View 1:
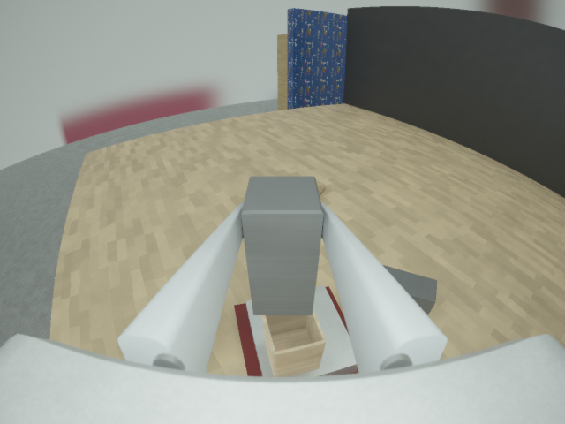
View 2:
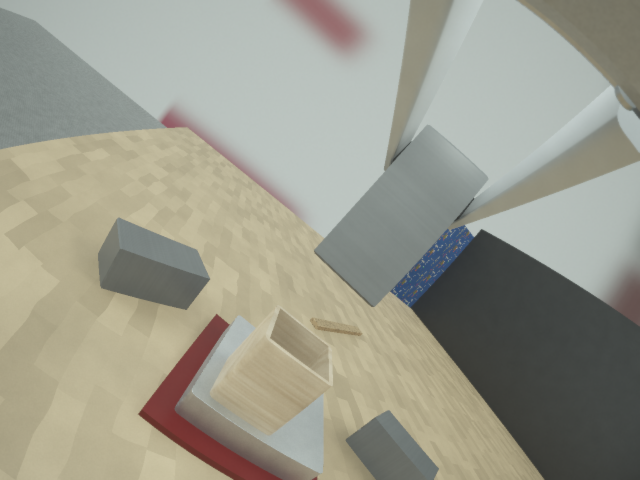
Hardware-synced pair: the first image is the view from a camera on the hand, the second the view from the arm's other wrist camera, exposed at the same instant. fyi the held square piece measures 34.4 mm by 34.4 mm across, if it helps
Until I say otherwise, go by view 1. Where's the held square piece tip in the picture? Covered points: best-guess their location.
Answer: [282, 294]
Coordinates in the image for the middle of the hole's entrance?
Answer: [292, 326]
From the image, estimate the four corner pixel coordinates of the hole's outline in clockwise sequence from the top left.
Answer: [264, 313], [308, 304], [323, 340], [275, 351]
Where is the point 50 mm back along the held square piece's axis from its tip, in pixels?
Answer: [282, 231]
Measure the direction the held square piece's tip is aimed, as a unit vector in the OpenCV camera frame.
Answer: [0.00, 0.83, 0.55]
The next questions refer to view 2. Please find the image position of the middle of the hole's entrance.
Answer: [302, 342]
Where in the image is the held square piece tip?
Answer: [347, 275]
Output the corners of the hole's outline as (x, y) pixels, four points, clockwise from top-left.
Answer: [280, 308], [328, 346], [329, 382], [269, 338]
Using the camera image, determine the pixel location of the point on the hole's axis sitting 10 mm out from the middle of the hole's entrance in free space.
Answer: [315, 329]
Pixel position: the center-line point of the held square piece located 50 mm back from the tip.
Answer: [420, 195]
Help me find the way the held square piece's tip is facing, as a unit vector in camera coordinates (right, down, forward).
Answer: [-0.66, 0.74, 0.14]
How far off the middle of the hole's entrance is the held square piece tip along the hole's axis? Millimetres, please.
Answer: 40.6 mm
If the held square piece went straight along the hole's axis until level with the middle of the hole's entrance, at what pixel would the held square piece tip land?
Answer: [291, 333]
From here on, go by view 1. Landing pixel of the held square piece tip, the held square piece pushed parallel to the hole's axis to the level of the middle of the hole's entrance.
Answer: [282, 328]
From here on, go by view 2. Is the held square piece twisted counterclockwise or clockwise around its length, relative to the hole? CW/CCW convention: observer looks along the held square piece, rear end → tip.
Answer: Clockwise
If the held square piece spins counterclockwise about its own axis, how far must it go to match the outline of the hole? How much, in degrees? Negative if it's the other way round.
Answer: +14.6
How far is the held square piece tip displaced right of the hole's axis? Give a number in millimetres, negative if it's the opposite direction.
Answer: -7.4
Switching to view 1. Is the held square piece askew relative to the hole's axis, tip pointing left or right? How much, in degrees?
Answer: 0.0°
